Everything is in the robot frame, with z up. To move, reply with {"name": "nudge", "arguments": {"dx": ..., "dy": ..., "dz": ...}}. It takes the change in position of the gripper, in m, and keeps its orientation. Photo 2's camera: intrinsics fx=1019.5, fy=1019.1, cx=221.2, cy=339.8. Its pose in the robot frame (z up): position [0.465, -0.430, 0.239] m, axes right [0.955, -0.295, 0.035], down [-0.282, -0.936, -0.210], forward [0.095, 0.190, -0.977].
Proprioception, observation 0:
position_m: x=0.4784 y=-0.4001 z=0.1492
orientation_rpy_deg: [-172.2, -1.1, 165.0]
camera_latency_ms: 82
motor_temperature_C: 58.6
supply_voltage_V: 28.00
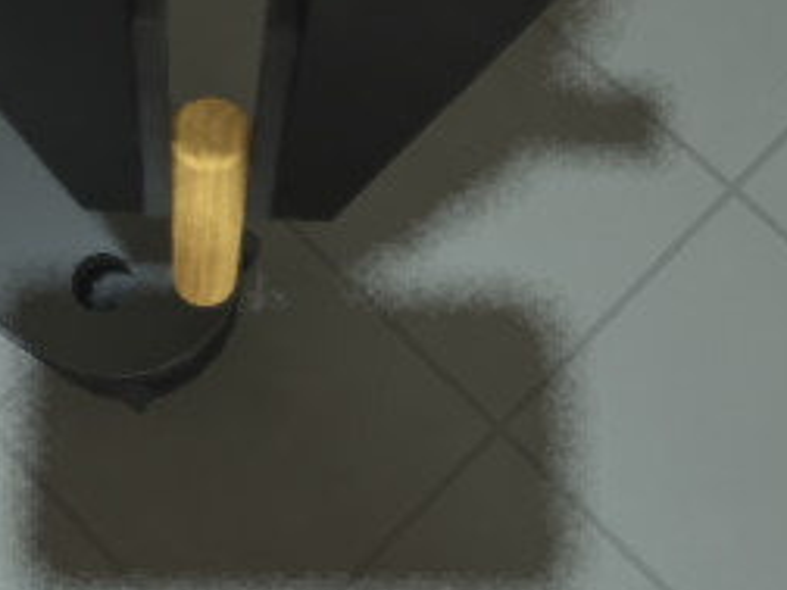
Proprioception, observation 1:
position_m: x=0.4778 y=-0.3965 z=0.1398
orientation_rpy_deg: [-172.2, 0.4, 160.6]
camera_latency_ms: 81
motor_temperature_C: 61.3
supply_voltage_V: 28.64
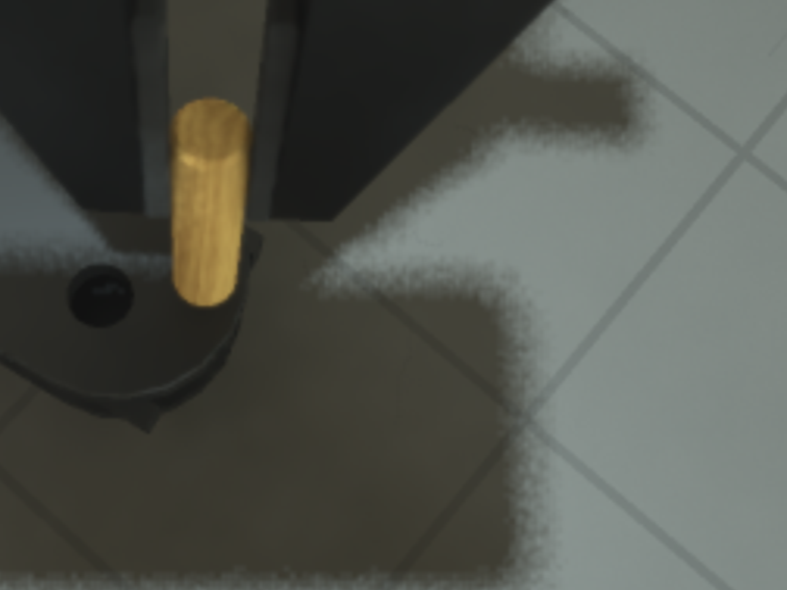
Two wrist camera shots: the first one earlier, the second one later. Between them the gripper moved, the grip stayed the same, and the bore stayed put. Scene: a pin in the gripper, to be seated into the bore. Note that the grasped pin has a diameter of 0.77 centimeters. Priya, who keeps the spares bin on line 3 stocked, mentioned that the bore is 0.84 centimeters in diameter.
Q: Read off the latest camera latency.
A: 81 ms
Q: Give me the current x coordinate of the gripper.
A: 0.4778 m
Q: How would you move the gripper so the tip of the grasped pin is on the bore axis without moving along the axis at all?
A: {"name": "nudge", "arguments": {"dx": -0.0130, "dy": 0.0024, "dz": 0.0000}}
